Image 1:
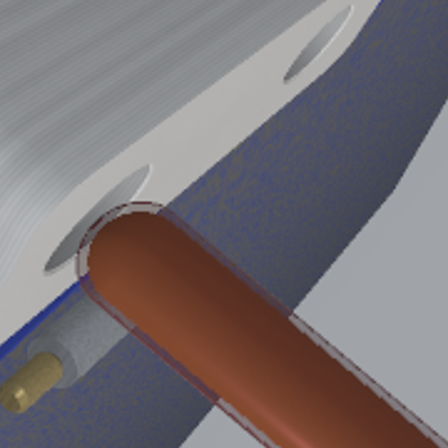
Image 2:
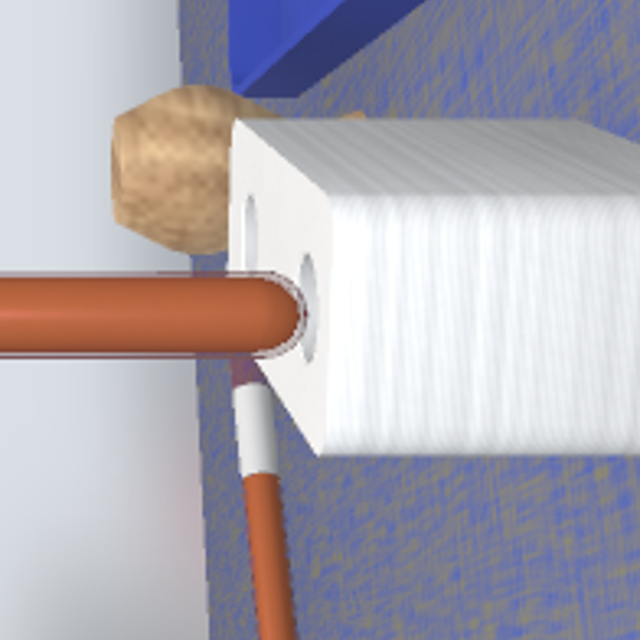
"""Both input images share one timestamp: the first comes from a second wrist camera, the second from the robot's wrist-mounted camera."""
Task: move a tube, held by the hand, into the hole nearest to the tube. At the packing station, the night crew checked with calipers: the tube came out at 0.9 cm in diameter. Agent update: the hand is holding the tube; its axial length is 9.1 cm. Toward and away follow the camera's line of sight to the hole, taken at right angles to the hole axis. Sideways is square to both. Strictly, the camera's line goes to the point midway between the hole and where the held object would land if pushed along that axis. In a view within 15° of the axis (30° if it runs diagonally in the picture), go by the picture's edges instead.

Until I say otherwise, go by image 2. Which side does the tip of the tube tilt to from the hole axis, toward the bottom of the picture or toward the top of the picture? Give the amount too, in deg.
0 degrees
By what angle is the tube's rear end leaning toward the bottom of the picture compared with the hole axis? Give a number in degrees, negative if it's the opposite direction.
0
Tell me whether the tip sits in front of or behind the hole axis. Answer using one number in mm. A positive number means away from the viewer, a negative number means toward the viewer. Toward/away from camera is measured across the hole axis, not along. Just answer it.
-0.8
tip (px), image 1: [96, 223]
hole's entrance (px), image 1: [101, 218]
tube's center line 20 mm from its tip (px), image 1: [265, 366]
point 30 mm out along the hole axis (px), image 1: [354, 432]
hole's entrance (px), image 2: [305, 307]
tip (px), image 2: [306, 314]
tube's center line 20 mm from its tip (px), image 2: [110, 314]
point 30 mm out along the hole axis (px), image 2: [14, 307]
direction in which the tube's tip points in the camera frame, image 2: [1.00, 0.00, 0.00]
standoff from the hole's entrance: 0.2 mm
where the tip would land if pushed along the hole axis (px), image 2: [307, 314]
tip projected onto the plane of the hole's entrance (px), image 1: [94, 221]
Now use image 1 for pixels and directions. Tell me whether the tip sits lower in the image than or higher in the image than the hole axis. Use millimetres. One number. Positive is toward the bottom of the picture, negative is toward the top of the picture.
0.5
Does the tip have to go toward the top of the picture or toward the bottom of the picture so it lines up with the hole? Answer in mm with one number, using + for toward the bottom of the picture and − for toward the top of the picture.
-0.5
